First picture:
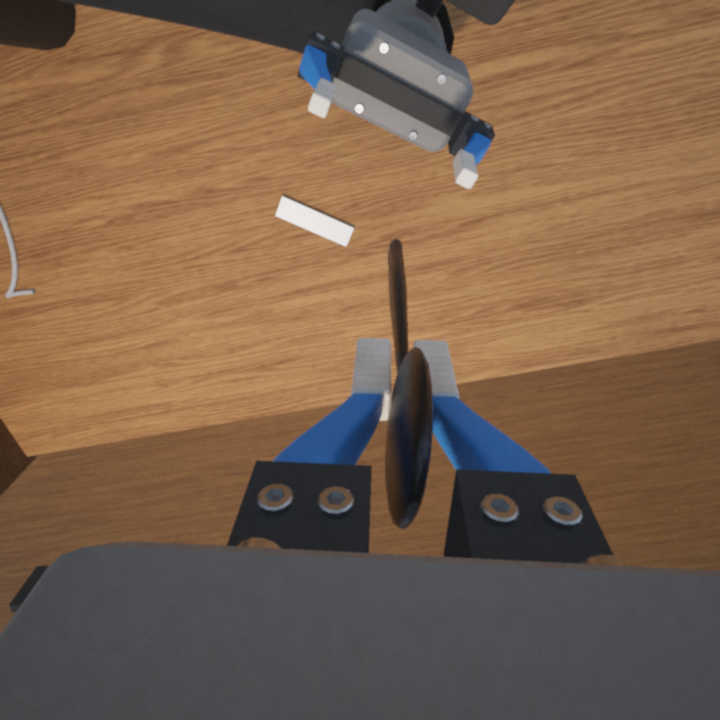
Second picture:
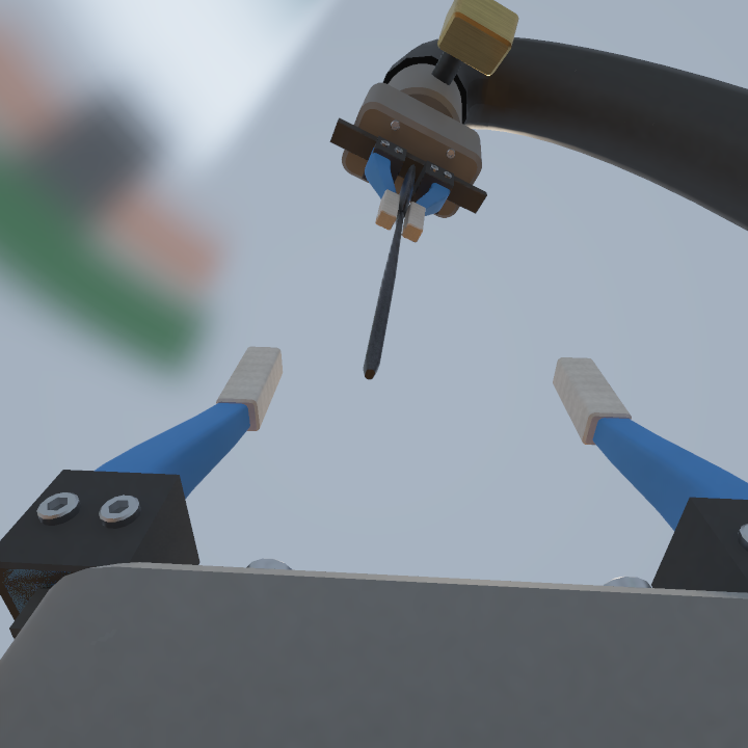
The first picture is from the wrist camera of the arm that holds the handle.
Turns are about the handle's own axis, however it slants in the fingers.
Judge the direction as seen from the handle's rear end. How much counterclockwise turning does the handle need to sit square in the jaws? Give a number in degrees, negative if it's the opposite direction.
10
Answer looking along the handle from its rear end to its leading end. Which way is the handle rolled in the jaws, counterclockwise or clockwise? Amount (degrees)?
10° clockwise
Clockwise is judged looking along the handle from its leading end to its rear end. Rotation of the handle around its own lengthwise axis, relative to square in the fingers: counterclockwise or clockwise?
counterclockwise
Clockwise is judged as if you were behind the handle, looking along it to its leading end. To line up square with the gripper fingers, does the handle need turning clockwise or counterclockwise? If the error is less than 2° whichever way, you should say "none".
counterclockwise
